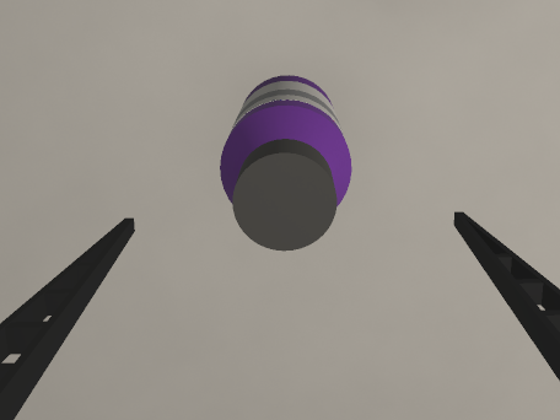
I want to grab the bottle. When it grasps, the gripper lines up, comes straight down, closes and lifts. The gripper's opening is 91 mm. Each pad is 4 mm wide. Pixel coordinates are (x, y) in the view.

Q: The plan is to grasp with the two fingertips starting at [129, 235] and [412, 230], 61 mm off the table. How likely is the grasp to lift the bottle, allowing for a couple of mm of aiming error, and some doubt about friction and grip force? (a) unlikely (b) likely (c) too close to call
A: a
